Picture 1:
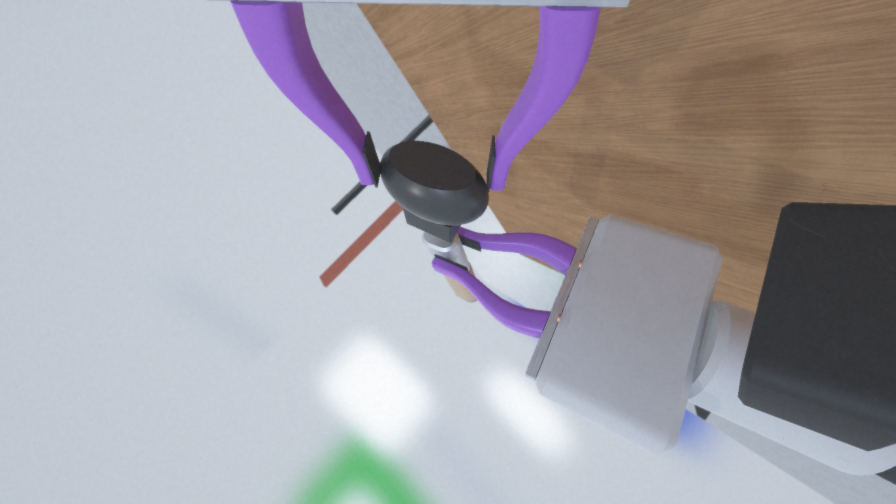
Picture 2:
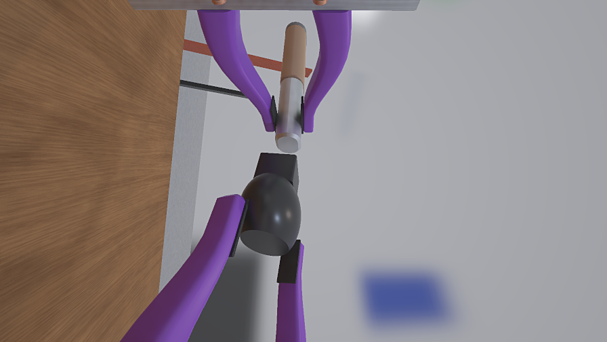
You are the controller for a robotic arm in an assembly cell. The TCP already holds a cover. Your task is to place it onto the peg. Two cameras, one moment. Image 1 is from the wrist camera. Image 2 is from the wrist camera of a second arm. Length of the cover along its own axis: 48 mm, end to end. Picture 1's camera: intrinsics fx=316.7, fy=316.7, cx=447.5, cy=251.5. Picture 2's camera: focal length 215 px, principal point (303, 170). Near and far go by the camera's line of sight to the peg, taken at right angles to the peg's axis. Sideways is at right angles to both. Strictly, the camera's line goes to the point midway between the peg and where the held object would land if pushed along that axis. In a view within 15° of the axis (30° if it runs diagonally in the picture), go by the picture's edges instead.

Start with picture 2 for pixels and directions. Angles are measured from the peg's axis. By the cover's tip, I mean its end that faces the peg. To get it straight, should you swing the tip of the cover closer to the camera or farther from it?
closer

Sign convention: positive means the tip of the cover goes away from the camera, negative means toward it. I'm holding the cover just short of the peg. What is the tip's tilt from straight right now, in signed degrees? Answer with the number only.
10

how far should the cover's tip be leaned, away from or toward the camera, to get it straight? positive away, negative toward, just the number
-10°

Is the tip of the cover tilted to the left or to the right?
The tip is tilted to the right.

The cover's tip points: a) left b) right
b

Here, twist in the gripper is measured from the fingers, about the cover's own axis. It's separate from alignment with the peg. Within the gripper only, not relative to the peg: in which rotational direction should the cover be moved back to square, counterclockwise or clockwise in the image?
Counterclockwise

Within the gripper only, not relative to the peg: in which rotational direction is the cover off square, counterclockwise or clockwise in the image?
Clockwise

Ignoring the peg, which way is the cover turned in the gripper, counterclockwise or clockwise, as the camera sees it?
It's turned clockwise in the gripper.

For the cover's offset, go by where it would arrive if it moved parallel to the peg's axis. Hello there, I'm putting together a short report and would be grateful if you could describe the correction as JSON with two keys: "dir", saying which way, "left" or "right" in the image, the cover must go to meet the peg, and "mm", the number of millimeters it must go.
{"dir": "right", "mm": 3.4}

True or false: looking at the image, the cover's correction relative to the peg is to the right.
True

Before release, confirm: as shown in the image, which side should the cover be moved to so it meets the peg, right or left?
Right
